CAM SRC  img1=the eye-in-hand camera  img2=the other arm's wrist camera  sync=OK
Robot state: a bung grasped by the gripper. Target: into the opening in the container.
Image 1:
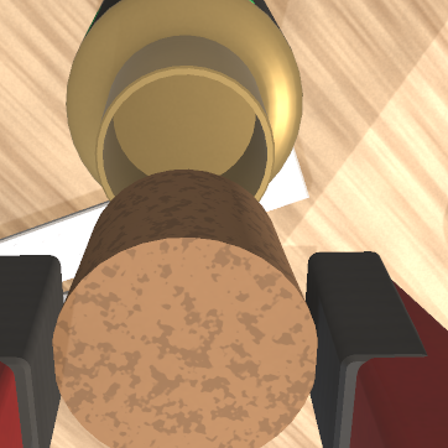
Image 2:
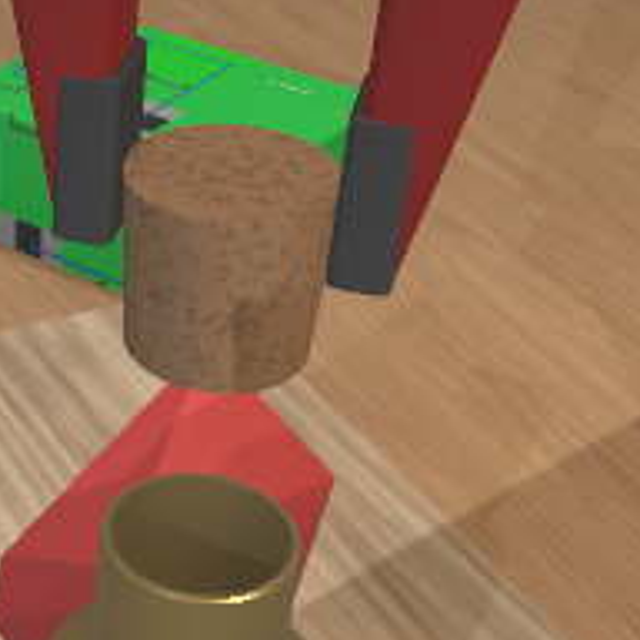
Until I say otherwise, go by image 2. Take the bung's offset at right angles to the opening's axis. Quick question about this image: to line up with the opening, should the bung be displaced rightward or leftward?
It should be displaced rightward.

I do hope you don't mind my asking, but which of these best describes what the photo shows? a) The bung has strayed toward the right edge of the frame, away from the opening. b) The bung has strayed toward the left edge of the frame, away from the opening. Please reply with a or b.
b

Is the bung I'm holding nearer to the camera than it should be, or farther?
It's nearer than it should be.

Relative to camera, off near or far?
Near

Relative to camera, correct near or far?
Far
